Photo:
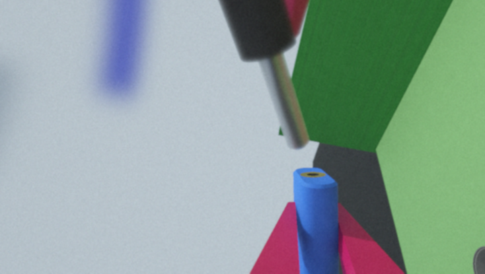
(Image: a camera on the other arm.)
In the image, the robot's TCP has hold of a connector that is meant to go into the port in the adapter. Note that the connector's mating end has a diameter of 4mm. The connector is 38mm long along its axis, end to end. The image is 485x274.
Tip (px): (299, 144)
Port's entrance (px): (312, 174)
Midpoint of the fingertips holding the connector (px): (240, 17)
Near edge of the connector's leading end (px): (299, 149)
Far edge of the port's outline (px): (312, 173)
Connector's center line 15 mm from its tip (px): (274, 67)
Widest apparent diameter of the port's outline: 12 px
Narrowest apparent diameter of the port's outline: 3 px
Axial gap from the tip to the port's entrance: 20.1 mm
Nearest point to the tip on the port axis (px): (312, 123)
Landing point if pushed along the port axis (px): (301, 257)
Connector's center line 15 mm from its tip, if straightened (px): (297, 59)

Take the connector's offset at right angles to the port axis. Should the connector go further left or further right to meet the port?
right

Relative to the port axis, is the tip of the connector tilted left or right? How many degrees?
13° right

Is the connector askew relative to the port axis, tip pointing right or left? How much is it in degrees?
13° right

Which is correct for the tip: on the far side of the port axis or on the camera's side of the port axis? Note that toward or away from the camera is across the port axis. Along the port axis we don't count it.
Camera's side

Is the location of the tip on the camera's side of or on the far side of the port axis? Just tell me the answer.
Camera's side

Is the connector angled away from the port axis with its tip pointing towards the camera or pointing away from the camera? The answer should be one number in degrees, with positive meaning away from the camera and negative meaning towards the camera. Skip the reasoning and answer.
29
